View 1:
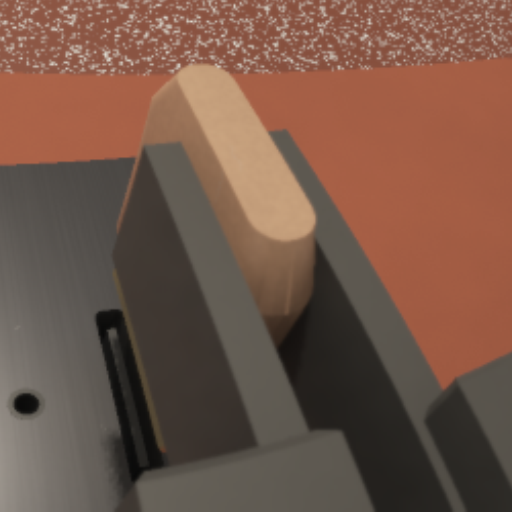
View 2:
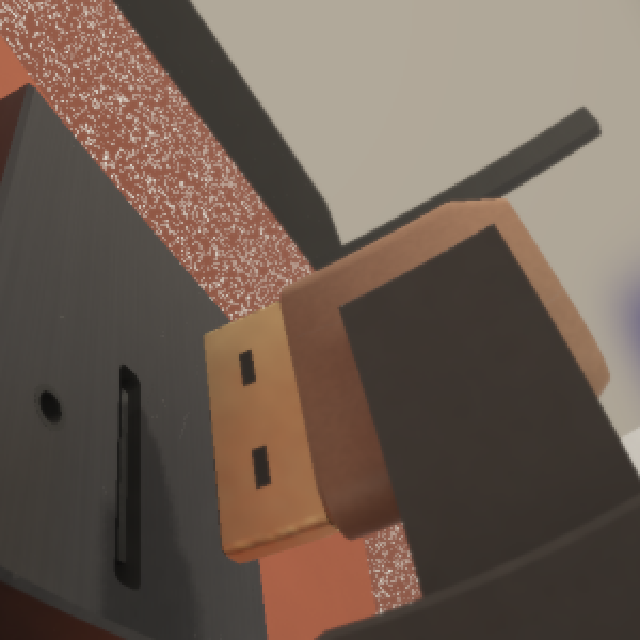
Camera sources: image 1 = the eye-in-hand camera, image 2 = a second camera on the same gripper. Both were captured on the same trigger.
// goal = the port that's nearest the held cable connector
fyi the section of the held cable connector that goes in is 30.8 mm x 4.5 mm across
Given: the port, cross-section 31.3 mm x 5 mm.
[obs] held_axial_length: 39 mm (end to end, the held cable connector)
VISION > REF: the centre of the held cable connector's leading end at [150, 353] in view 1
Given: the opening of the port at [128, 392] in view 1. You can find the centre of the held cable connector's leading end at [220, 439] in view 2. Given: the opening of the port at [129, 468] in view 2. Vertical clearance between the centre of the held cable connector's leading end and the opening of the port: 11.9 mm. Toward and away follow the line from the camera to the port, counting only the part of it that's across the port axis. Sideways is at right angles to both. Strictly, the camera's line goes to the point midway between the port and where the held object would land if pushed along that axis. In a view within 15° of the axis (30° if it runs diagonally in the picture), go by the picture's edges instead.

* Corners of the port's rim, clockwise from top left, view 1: [93, 311], [123, 308], [168, 481], [132, 488]
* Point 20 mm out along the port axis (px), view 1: [165, 320]
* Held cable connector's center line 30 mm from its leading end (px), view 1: [216, 206]
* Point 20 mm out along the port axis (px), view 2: [286, 413]
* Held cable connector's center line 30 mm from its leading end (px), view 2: [475, 326]
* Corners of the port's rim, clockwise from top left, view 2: [120, 360], [141, 379], [140, 593], [114, 579]
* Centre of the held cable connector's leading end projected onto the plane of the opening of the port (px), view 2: [129, 469]
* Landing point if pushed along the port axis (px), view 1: [129, 392]

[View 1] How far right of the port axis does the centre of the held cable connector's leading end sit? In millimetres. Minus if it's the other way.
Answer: 0.1
